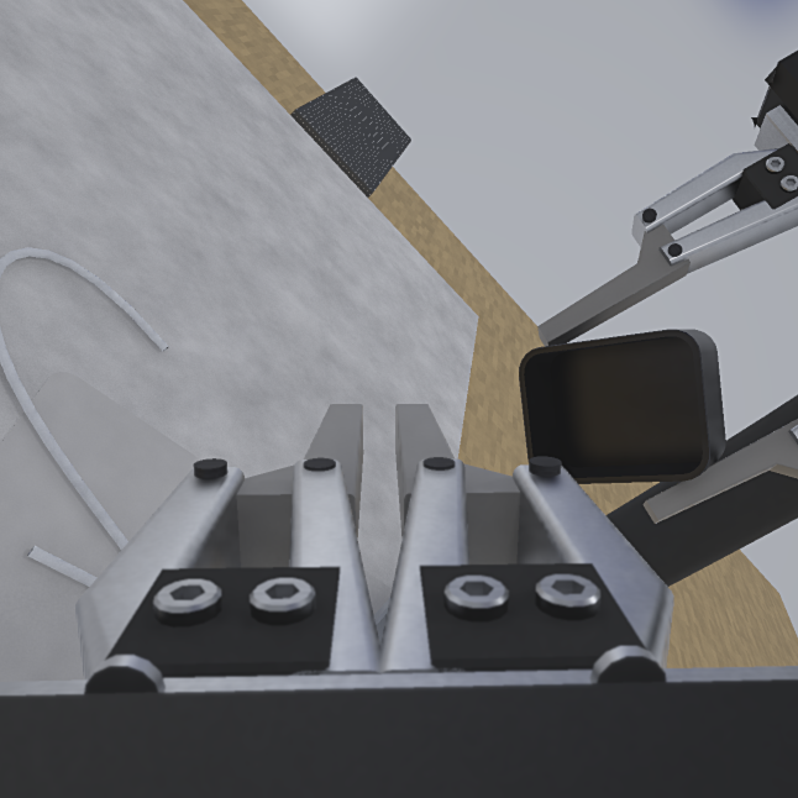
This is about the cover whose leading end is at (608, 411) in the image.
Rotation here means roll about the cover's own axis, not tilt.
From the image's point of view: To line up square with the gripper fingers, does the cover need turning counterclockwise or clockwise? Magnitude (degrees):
Counterclockwise, 29 degrees
